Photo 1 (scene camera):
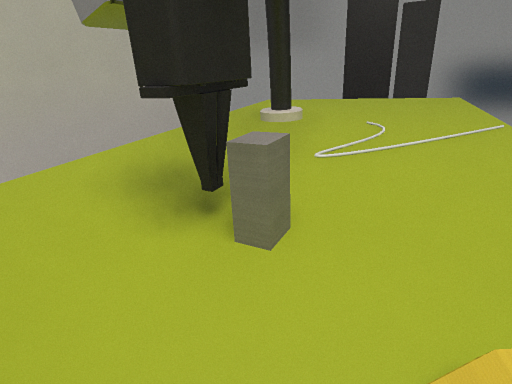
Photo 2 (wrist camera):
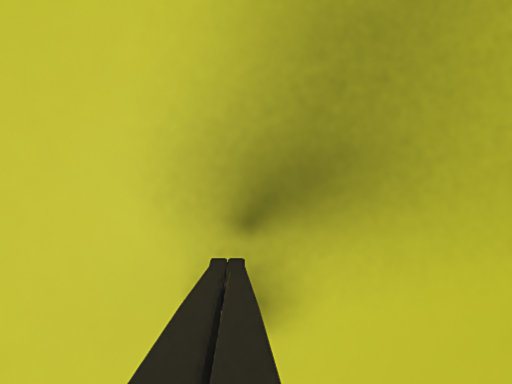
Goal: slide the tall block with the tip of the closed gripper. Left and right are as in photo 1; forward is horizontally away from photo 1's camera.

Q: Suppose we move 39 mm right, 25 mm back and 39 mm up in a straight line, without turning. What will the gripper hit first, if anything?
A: The tall block
